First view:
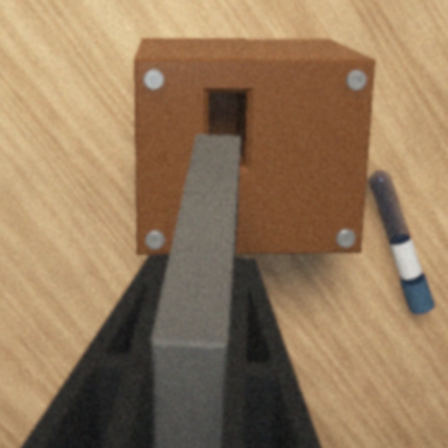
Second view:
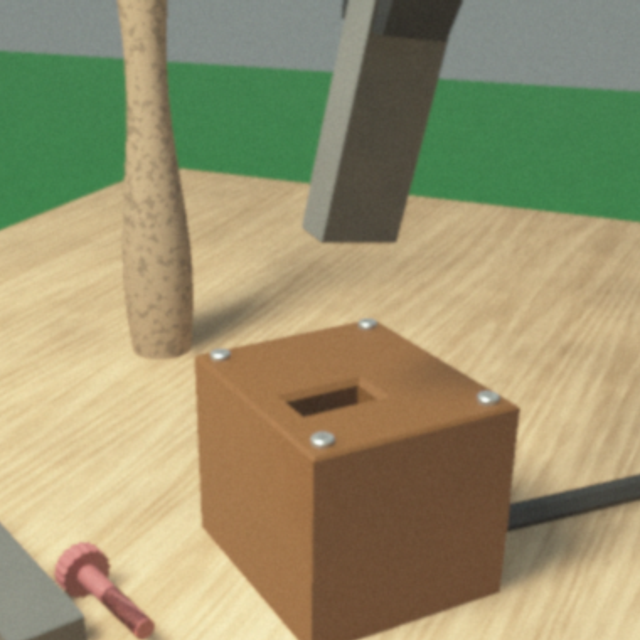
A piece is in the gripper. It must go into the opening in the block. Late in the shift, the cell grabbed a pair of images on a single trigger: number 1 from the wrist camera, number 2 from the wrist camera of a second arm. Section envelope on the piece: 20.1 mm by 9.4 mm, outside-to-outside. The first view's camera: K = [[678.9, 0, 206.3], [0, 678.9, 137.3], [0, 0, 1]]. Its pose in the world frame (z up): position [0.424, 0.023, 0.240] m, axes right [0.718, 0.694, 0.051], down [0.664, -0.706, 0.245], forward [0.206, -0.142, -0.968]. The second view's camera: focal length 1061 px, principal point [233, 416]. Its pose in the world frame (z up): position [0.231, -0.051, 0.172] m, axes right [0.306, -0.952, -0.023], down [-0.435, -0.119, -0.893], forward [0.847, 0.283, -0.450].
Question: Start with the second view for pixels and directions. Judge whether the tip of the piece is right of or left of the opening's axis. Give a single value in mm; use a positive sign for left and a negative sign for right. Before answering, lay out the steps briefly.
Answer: Leading end at [349, 236], opening at [332, 396]
Gap along the axis ≈ 42.8 mm
Pushed straight in, it lands at [344, 404]
Its miss has a component of 11.7 px right
Scale that way ≈ 4.05 px/mm
Offset = 11.7 / 4.05 = 2.9 mm
Answer: -2.9

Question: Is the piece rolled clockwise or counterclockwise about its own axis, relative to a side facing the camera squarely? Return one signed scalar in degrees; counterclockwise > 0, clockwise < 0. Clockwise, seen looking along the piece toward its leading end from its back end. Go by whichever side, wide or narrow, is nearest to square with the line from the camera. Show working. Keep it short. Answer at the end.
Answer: Across its leading end, its midline runs from [312, 236] to [384, 236]
Square to the camera, that would run from [307, 227] to [390, 245]
So it's rolled about 35° counterclockwise
Answer: 35

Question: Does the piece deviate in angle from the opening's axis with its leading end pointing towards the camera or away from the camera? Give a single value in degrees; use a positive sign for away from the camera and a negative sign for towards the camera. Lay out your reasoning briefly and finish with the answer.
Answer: If it were straight, the piece would be seen about 73° from end-on
It's seen about 72° from end-on
Its back end leans 73 - 72 = 1° towards the camera, so its leading end points away from the camera
Answer: 1

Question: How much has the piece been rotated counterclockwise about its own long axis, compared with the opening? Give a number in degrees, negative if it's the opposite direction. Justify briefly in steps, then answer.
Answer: Across its leading end, its midline runs from [312, 236] to [384, 236]
Matched to the opening, that would run from [312, 236] to [384, 236]
So it's rolled about 0°
Answer: 0

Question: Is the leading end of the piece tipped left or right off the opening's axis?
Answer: left

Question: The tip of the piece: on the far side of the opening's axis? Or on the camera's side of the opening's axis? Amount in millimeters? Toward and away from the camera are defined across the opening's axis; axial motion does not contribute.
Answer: camera's side, 4.9 mm

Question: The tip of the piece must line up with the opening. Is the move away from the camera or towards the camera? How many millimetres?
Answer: away, 4.9 mm
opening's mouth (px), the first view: [227, 131]
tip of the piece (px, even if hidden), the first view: [217, 176]
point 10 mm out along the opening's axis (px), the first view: [230, 139]
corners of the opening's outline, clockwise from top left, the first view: [209, 93], [247, 93], [245, 167], [208, 167]
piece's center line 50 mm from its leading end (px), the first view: [199, 323]
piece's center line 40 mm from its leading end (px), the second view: [390, 56]
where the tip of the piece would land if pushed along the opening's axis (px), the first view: [207, 130]
